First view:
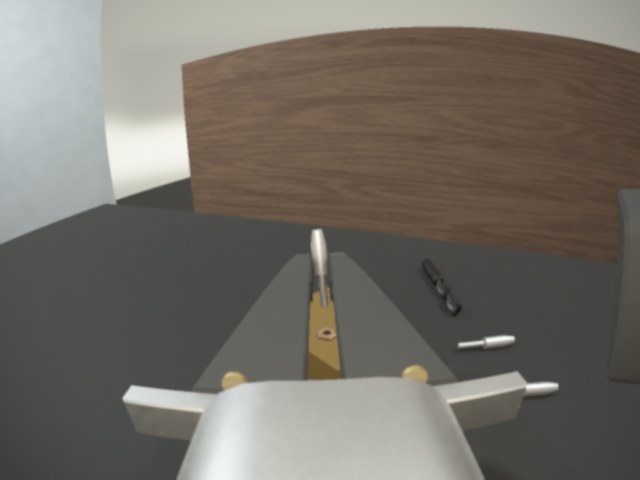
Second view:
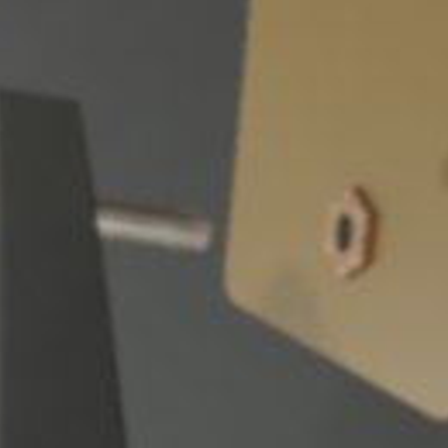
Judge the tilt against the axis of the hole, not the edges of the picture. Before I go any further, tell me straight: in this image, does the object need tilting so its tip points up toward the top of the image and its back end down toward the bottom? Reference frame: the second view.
Yes
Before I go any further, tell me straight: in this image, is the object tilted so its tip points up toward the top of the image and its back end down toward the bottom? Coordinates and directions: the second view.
No
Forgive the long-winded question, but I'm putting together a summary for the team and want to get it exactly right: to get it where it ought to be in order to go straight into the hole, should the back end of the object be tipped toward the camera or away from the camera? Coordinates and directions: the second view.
Toward
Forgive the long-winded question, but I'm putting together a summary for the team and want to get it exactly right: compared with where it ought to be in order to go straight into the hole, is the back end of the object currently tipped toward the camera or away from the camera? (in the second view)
Away
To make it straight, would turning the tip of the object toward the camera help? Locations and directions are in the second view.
No
